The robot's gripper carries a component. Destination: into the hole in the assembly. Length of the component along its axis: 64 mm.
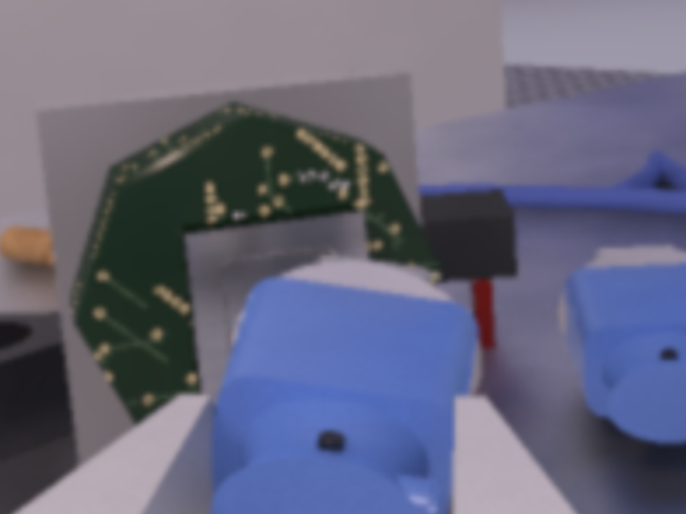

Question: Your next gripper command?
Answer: Swing the component's back end 18.5° to the right, pivoting on its tip. Roll it 12.1° anticlockwise, as seen from its back end. Move the component 8.5 mm to the left and 3.0 mm toward the bottom of the picture. Then slide it straight in.
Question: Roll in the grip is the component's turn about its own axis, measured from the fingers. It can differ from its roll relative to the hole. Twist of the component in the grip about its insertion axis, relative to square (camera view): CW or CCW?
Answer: CW
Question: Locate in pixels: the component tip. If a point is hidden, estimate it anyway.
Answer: [367, 313]
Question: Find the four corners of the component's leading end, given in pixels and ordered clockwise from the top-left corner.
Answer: [321, 254], [428, 270], [412, 371], [307, 356]
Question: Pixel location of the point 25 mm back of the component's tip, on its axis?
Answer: [352, 376]
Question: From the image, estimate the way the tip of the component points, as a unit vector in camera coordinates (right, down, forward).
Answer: [-0.01, -0.20, 0.98]
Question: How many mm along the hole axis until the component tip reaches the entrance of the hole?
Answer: 16.8 mm
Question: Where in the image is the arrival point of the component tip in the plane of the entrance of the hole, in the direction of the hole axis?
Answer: [339, 284]
